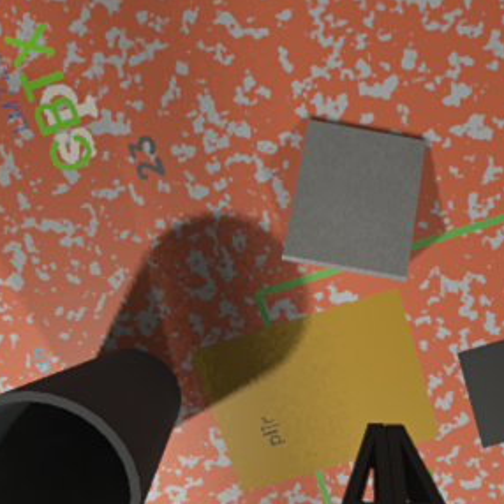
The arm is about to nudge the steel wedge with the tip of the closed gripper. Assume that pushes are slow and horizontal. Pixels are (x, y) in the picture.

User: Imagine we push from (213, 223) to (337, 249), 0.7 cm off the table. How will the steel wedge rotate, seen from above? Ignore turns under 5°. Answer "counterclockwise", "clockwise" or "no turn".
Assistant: counterclockwise

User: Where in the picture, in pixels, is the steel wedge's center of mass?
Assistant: (351, 217)

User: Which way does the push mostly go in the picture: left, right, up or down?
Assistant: right
